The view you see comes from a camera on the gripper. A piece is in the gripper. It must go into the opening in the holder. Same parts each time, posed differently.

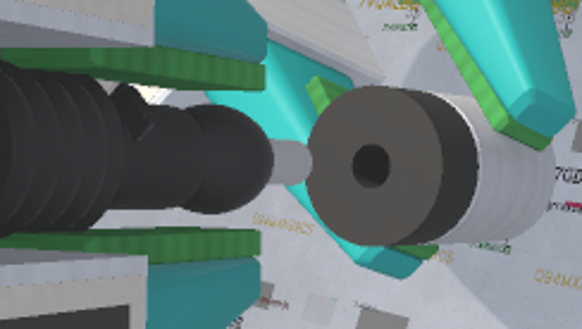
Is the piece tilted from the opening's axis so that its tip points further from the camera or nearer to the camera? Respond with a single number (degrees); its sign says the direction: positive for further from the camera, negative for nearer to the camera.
0

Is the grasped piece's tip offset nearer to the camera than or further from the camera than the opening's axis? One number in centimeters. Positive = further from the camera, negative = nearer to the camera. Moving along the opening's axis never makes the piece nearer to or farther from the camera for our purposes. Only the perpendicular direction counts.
0.00

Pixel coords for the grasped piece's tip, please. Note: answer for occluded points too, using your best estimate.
(294, 162)

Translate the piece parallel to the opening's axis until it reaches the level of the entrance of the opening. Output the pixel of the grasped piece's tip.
(371, 166)

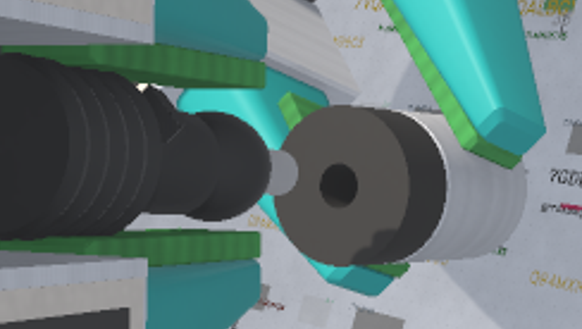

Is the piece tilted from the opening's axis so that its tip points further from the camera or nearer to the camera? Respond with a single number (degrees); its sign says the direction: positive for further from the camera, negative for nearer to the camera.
8

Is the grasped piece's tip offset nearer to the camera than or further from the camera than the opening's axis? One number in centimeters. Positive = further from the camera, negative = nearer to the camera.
-0.09

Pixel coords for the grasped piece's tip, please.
(278, 172)

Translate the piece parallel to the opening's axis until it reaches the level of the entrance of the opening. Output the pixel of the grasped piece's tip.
(347, 175)

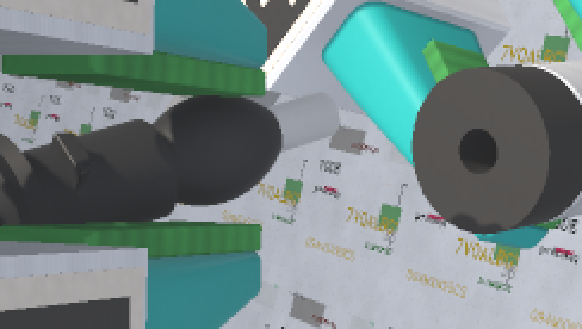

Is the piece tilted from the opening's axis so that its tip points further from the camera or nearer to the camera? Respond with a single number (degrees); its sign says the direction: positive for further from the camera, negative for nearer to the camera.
-14

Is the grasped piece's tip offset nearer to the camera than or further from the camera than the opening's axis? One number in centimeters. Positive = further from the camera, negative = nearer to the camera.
0.39

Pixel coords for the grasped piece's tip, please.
(325, 113)

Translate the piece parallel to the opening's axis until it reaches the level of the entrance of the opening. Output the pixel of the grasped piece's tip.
(435, 103)

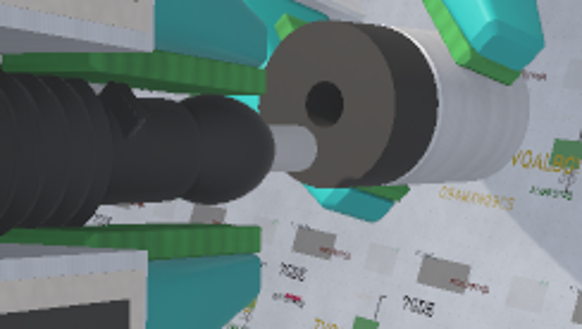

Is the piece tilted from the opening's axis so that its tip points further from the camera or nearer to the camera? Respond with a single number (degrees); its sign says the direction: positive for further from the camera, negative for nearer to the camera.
0

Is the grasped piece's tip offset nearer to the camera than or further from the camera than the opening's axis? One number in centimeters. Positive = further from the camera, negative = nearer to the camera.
-0.16

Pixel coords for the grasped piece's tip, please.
(299, 148)

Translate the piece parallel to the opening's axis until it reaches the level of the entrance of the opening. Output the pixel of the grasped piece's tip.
(339, 148)

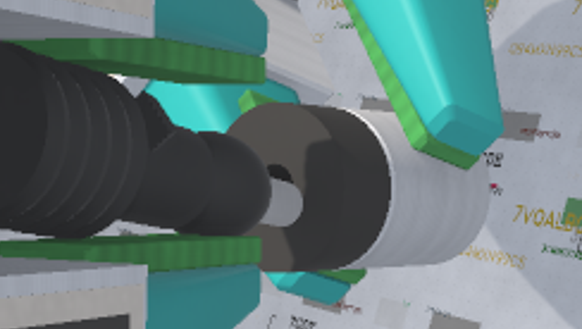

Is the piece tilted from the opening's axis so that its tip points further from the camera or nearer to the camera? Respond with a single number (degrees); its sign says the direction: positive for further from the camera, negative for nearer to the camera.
8

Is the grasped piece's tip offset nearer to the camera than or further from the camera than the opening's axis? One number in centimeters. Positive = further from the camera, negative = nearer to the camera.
-0.22

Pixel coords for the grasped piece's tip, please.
(284, 204)

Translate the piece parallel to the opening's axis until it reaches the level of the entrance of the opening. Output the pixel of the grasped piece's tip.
(295, 204)

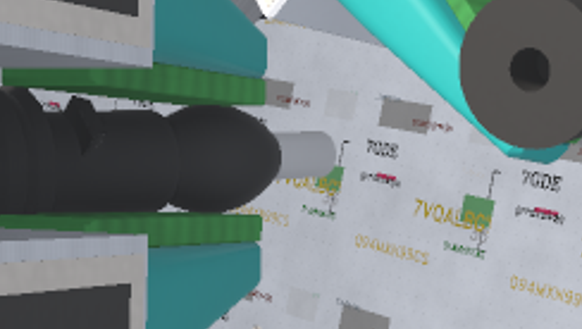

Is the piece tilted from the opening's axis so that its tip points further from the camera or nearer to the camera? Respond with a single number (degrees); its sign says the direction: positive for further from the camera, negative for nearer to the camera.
-15

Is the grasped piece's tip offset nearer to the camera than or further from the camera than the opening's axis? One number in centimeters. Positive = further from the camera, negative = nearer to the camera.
0.91

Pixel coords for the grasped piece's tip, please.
(321, 154)

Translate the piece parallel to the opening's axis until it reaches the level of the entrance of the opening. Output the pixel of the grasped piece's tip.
(449, 121)
